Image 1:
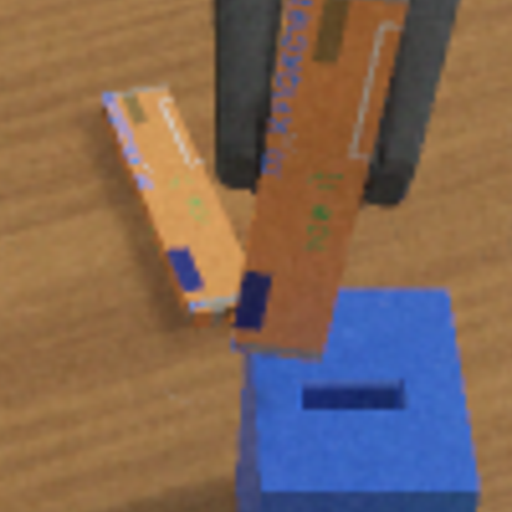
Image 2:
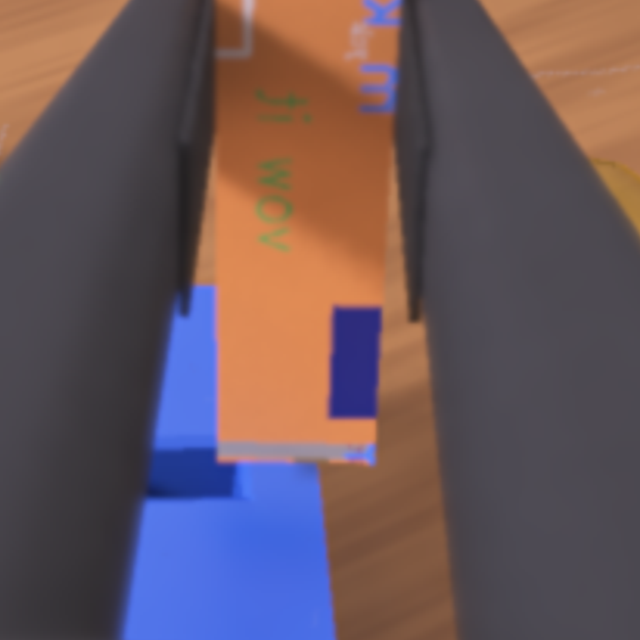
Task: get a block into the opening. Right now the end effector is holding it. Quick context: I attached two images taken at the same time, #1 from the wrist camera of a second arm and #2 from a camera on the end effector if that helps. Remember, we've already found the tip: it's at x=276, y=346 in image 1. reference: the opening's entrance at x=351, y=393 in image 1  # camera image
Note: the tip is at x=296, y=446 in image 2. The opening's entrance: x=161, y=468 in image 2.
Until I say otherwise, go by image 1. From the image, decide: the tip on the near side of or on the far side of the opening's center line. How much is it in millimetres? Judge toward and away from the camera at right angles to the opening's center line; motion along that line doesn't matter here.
Far side, 1 mm
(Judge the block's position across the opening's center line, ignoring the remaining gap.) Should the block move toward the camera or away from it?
toward
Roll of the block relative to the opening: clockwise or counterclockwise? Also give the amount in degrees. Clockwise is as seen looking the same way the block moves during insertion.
Clockwise, 6 degrees
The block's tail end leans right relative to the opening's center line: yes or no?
Yes
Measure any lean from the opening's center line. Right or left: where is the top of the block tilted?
right
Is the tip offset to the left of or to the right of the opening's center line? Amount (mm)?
Left, 13 mm
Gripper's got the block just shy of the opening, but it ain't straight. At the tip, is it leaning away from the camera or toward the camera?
Away
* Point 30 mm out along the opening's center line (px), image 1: x=369, y=245
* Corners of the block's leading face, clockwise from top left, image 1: x=233, y=331, x=320, y=341, x=318, y=361, x=231, y=350
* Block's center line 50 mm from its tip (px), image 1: x=321, y=125
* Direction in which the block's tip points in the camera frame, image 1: [0.01, 0.51, 0.86]
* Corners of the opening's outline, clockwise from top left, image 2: x=80, y=445, x=239, y=441, x=243, y=491, x=81, y=495
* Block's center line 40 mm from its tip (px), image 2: x=304, y=108
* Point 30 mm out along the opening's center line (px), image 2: x=176, y=278
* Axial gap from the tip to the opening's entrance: 8 mm
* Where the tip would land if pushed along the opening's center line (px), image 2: x=289, y=490
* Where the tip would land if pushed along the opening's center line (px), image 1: x=273, y=381
